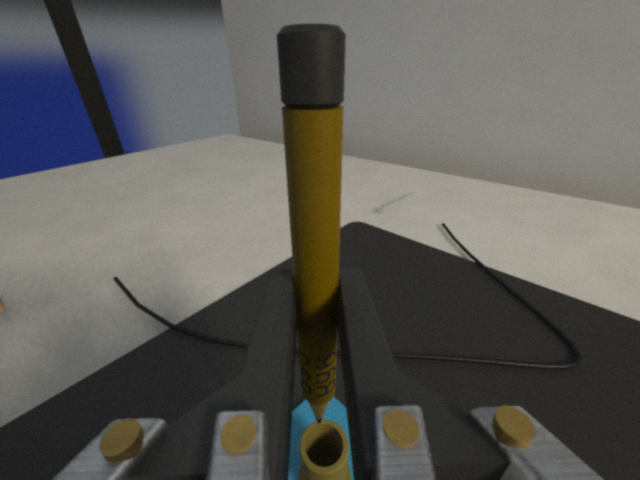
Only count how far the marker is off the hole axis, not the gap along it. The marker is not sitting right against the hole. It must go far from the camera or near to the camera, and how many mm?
Near to the camera, by 1.7 mm.
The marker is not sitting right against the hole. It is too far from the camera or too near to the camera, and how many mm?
Too far from the camera, by 1.7 mm.
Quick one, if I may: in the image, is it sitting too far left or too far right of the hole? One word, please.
left
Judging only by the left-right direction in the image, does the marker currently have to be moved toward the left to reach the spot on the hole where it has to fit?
No
